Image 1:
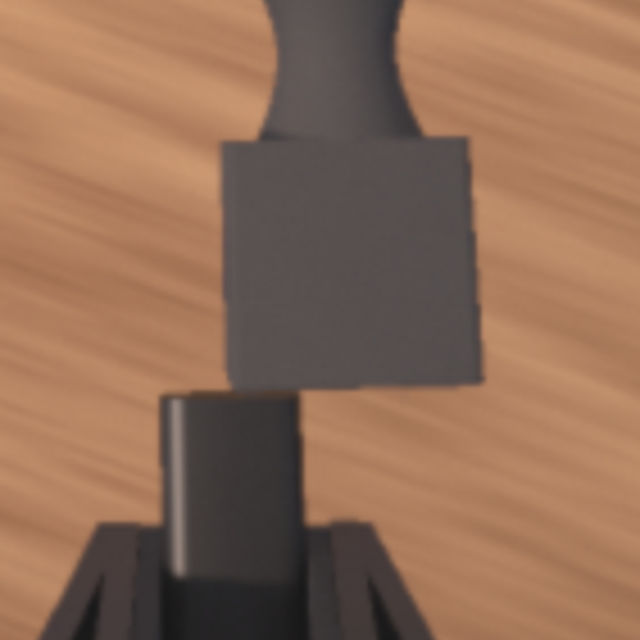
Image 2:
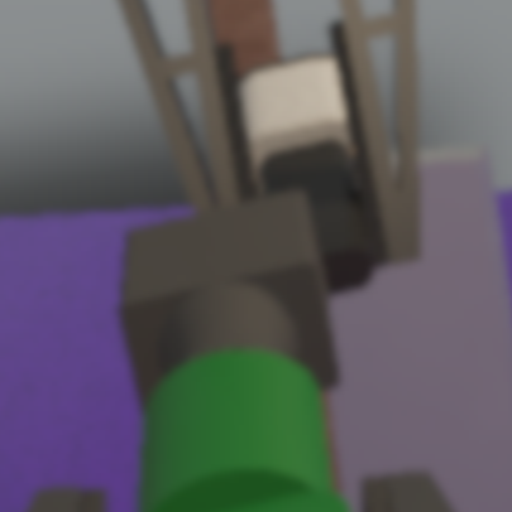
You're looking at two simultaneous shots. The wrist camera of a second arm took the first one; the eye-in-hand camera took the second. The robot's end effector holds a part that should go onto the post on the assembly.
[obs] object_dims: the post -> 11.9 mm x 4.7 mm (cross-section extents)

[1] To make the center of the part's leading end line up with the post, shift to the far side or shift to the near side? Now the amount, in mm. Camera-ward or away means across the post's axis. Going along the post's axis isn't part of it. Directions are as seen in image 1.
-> 4 mm to the far side

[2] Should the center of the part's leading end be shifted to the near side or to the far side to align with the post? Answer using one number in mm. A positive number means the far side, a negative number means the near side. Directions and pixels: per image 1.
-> 4

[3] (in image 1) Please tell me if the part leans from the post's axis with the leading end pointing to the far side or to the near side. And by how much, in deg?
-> 0°

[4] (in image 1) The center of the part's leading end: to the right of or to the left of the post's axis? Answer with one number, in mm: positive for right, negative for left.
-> 10
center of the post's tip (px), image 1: (230, 394)
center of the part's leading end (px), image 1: (350, 378)
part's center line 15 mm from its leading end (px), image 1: (342, 184)
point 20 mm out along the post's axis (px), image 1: (224, 143)
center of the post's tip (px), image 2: (321, 277)
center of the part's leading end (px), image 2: (226, 265)
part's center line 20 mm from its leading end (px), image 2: (229, 353)
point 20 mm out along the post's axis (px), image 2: (334, 365)
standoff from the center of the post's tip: 2 mm
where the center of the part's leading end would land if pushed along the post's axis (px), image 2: (226, 259)
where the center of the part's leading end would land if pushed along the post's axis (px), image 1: (351, 399)

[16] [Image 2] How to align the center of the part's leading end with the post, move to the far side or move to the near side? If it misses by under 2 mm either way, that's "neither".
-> far side
